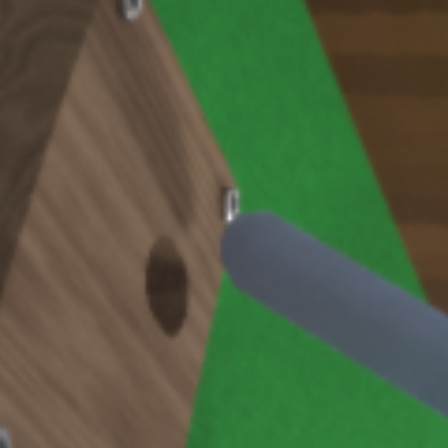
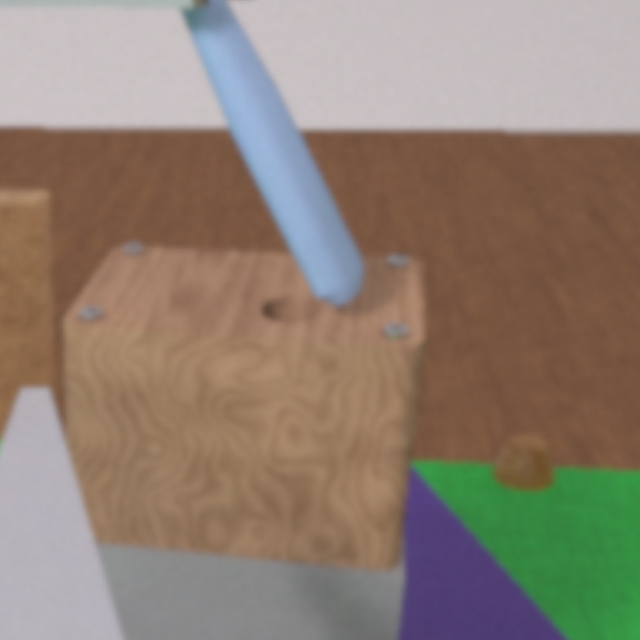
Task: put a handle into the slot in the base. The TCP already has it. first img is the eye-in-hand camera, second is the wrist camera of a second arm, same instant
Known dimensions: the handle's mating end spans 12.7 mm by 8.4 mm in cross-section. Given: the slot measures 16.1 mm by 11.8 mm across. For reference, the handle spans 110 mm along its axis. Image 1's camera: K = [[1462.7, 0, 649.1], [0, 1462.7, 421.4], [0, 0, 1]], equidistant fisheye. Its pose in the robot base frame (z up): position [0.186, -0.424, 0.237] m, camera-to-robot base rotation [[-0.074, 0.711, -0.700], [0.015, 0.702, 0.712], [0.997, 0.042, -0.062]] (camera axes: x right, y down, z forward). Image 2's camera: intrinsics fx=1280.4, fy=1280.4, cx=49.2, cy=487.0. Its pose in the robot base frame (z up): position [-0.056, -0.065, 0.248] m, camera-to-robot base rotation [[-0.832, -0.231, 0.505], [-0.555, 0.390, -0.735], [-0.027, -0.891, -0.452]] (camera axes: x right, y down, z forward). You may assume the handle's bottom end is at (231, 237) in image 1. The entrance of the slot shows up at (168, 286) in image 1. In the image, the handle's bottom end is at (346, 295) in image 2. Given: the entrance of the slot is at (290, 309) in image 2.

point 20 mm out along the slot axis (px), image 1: (306, 289)
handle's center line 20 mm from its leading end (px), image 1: (341, 303)
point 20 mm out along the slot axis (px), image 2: (296, 214)
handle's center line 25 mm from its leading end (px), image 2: (292, 186)
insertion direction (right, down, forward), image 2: [0.03, 0.89, 0.45]
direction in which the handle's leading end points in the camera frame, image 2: [0.50, 0.79, 0.35]
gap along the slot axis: 5.4 mm
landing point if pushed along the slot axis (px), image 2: (344, 321)
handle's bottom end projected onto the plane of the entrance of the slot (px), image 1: (196, 237)
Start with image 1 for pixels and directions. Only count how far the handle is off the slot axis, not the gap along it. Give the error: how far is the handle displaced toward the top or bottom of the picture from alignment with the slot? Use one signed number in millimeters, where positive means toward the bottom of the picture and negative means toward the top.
-6.9 mm
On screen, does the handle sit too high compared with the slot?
Yes
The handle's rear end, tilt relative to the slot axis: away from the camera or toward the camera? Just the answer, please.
toward
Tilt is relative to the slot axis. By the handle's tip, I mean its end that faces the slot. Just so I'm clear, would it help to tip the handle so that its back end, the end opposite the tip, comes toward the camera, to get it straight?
No
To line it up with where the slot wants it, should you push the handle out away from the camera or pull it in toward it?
Pull in
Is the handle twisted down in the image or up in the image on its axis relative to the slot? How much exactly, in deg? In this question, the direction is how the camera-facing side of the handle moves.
29 deg up
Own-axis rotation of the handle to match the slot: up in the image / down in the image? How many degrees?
29 deg down
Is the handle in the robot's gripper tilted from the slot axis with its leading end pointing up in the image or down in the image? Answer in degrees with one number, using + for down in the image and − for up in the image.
-26
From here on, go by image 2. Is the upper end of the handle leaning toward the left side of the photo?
Yes
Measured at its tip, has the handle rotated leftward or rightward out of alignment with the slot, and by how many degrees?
Rightward, 28°
